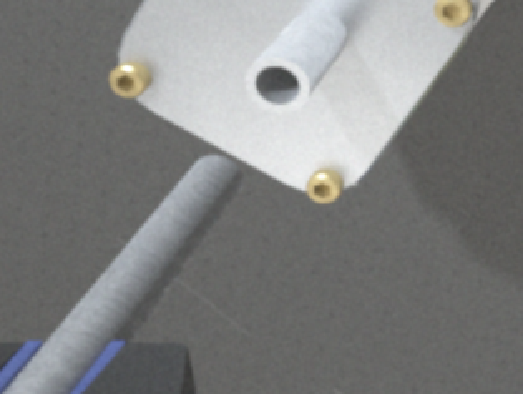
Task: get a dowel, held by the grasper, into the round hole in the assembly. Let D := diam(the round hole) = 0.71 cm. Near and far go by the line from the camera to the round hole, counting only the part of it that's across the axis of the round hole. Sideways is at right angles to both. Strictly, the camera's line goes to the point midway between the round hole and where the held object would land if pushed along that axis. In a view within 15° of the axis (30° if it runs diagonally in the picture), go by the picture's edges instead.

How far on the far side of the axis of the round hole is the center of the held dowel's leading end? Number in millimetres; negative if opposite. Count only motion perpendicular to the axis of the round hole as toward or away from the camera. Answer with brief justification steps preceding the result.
Tip at [218, 175], round hole at [277, 85]
Gap along the axis ≈ 20.4 mm
Pushed straight in, it lands at [290, 84]
Its miss has a component of 7.4 px towards the camera
Scale that way ≈ 5.37 px/mm
Offset = 7.4 / 5.37 = 1.4 mm
So: -1.4

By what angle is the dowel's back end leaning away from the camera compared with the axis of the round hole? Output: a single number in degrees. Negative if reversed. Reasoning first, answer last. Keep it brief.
If it were straight, the dowel would be seen about 48° from end-on
It's seen about 52° from end-on
Its back end leans 52 - 48 = 4° away from the camera, so its tip points towards the camera
So: 4

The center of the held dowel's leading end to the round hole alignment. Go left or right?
Left

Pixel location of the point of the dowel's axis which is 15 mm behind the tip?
[140, 276]

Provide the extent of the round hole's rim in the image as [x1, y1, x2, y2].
[255, 66, 299, 104]
